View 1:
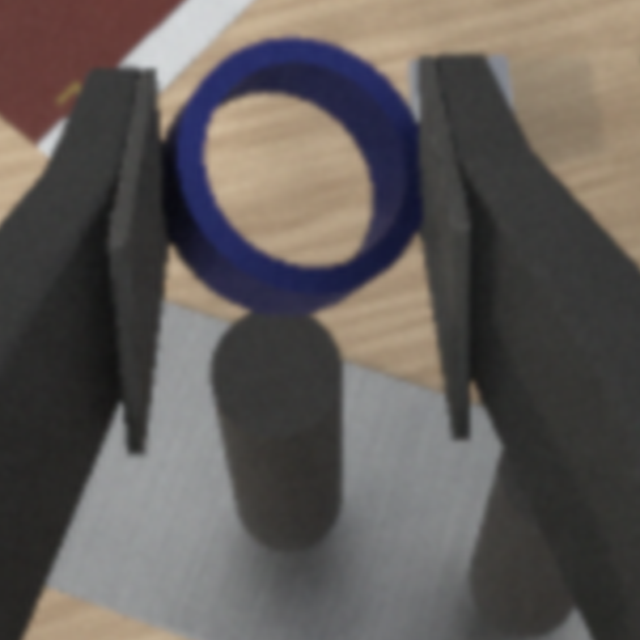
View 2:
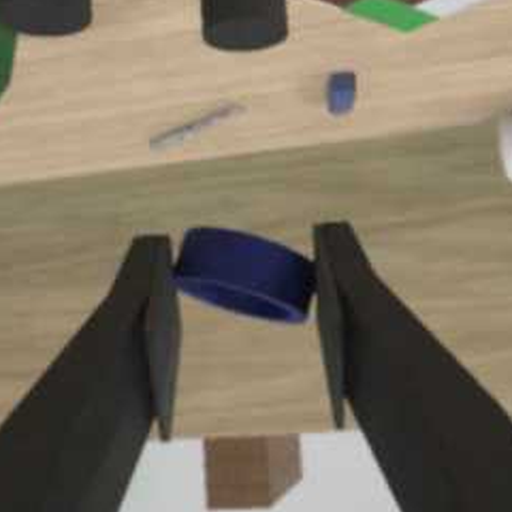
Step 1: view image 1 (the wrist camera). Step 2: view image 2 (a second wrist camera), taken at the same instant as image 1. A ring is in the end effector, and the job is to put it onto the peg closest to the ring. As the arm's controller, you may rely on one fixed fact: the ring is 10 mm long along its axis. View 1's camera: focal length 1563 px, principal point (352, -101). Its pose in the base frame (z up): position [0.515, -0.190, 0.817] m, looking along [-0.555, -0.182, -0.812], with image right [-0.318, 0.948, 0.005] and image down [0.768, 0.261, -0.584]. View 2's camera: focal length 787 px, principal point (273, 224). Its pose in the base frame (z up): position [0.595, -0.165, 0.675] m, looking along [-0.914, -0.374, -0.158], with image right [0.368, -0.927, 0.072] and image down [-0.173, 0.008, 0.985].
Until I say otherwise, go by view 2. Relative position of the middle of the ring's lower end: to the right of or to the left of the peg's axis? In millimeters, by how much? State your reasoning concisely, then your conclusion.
Leading end at (252, 253), peg at (245, 35)
Gap along the axis ≈ 44.7 mm
Pushed straight on, it lands at (238, 46)
Its miss has a component of 8.3 px to the left
Scale that way ≈ 4.76 px/mm
Offset = 8.3 / 4.76 = 1.7 mm
Answer: 1.7 mm left

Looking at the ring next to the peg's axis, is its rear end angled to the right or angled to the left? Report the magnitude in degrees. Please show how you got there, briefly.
Leading end at (252, 253)
10 mm back along its center line: (238, 299)
If it were straight, that would be at (255, 302)
The difference has a component of 16.8 px to the left
At about 4.96 px/mm, that's 16.8 / 4.96 = 3.4 mm
Its rear end leans asin(3.4 / 10) = 20° that way, so its leading end points to the right
Answer: 20° left

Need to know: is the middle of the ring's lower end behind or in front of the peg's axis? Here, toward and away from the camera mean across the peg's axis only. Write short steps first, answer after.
View 2: leading end at (252, 253), peg at (245, 35)
View 1: leading end at (277, 189), peg at (276, 369)
Let g be the gap along the axis, d the offset away from view 2's camera, and s the offset to the right in view 2
s ≈ -1.7 mm
In view 2 it looks 43.2 mm out along the axis: 0.92 g + 0.39 d = 43.2
In view 1 it looks 19.5 mm out along the axis: 0.33 g + 0.94 d + 0.08 s = 19.5
Solving: g = 44.8 mm, d = 5.2 mm
Answer: behind

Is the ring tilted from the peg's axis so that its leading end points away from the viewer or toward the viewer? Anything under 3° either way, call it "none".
away

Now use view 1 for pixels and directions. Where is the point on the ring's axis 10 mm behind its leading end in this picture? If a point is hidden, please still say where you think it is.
(306, 161)

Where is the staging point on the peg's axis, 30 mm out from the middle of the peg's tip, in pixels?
(267, 283)

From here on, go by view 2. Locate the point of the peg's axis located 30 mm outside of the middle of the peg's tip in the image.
(255, 177)

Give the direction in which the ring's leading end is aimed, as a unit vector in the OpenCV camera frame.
[0.27, -0.92, 0.29]

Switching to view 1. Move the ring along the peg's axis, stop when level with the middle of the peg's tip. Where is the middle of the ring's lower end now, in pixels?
(288, 331)

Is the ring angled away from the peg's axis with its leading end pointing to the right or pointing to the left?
left

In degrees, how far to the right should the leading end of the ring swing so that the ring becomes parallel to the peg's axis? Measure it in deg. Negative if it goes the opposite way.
+19
